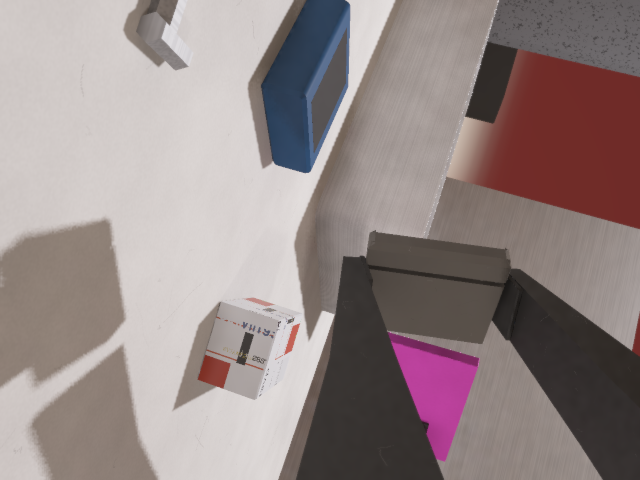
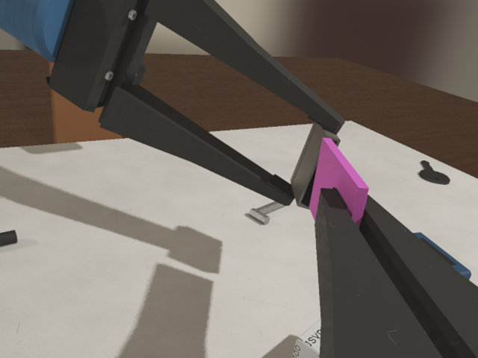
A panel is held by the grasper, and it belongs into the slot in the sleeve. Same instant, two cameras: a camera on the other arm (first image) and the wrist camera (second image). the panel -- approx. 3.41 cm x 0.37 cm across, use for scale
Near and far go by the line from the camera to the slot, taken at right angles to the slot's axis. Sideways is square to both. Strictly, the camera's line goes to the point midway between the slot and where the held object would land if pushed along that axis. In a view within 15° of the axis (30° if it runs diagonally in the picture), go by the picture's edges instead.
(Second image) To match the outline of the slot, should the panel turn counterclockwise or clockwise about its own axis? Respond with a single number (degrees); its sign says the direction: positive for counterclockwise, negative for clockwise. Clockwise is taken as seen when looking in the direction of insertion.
-12
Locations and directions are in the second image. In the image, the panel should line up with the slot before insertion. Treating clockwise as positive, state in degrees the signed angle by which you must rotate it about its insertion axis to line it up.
+12°
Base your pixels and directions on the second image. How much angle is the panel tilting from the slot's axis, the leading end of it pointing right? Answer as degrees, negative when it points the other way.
-2
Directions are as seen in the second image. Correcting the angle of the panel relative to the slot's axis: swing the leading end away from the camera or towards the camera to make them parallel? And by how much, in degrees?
Towards, 1 deg
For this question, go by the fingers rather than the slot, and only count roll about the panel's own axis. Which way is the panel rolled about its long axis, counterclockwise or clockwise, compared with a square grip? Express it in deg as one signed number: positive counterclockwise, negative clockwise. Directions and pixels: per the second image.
-1
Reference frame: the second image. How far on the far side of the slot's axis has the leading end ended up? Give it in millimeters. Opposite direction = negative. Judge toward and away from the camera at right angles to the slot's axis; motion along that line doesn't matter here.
-3
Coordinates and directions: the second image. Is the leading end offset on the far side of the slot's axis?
No
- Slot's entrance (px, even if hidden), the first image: (419, 326)
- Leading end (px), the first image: (423, 346)
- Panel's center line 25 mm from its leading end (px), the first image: (411, 393)
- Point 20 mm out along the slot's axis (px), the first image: (408, 367)
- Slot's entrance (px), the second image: (318, 174)
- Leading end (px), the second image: (319, 174)
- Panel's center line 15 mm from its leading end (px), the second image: (326, 186)
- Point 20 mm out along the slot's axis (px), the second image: (326, 191)
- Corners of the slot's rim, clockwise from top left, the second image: (328, 138), (337, 141), (308, 207), (299, 204)
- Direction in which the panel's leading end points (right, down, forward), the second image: [-0.03, -0.39, 0.92]
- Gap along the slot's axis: 7 mm
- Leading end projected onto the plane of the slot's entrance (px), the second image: (316, 168)
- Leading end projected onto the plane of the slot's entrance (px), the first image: (427, 331)
